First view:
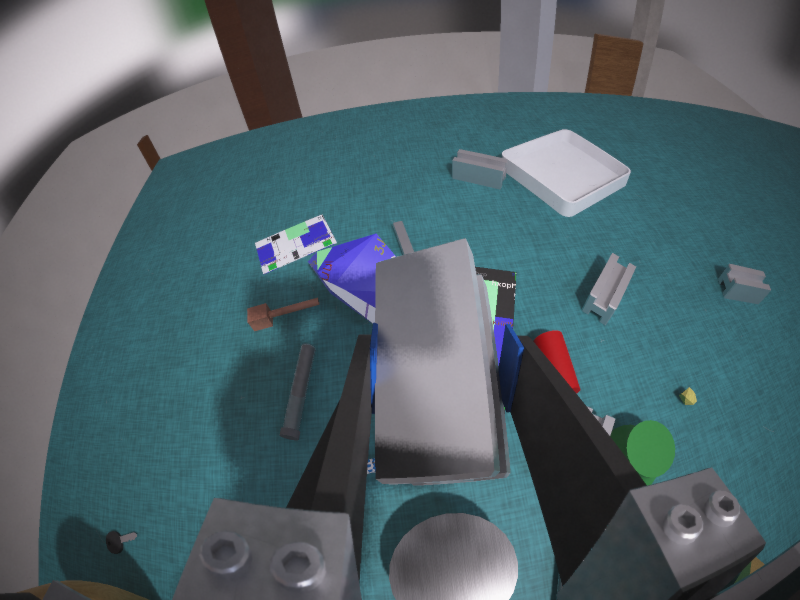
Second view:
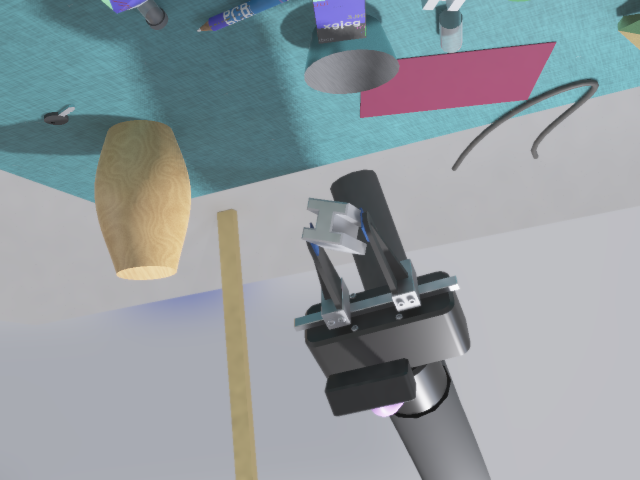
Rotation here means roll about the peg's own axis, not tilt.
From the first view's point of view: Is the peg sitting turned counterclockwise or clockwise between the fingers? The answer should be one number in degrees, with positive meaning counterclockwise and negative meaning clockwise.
24

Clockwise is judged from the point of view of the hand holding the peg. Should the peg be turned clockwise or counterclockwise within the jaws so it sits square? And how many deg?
24 degrees clockwise

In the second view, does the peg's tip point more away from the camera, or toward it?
Toward

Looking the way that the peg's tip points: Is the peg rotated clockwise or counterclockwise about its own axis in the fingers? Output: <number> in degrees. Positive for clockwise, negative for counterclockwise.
-24

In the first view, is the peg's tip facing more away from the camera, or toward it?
Away

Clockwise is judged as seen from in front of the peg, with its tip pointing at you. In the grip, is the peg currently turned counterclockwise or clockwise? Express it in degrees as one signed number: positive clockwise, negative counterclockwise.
24
